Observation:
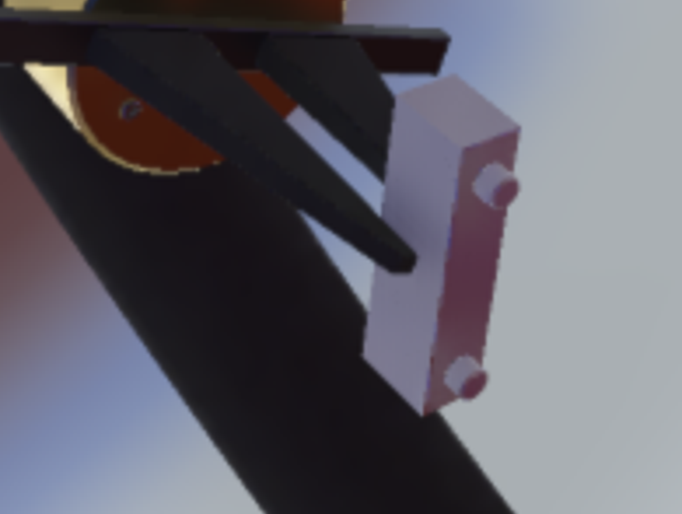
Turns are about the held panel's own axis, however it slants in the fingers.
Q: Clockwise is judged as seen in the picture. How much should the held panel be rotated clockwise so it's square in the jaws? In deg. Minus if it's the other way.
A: 17
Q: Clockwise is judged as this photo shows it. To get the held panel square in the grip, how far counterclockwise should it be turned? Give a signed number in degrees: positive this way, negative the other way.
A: -17
